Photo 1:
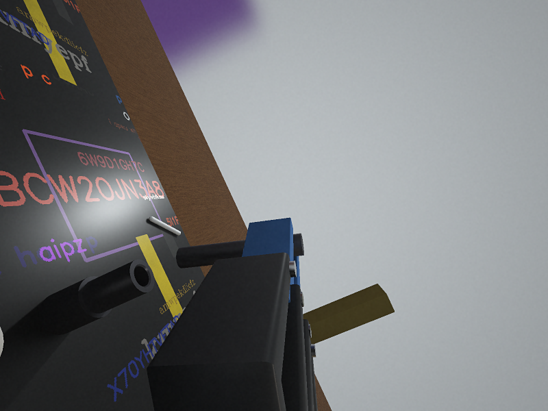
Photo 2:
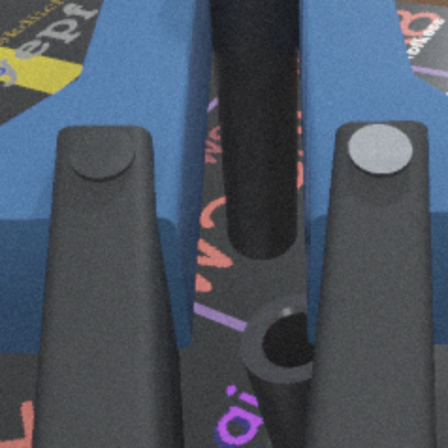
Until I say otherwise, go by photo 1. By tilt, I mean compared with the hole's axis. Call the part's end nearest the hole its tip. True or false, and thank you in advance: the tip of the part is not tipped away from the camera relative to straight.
False
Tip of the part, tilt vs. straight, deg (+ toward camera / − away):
-3°
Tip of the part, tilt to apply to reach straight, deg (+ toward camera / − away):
3°
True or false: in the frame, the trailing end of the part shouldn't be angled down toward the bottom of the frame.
True
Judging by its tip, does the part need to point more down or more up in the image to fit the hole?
down
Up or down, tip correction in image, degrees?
Down 17°
